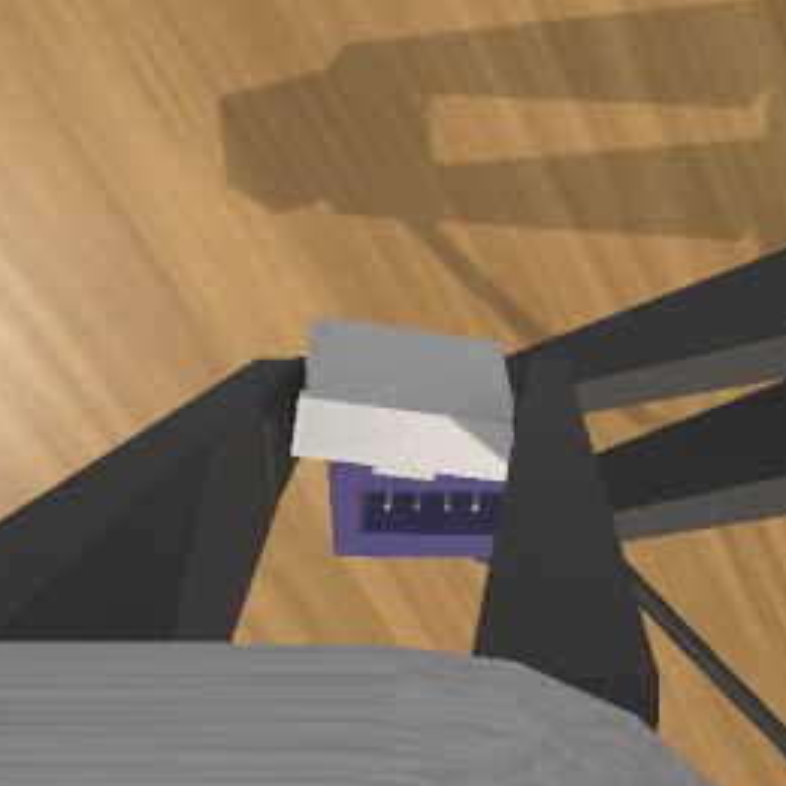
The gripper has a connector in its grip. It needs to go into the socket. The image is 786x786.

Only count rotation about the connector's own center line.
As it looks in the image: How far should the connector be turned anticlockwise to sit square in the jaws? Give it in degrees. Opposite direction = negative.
11.7

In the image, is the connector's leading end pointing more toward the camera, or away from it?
away

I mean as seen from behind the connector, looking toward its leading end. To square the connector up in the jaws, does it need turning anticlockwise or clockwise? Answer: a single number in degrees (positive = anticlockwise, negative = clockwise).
11.7

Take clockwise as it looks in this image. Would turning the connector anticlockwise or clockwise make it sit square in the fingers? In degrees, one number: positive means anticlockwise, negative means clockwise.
11.7

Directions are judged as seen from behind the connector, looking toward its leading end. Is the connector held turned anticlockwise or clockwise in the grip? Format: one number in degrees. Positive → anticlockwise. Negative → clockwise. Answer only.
-11.7
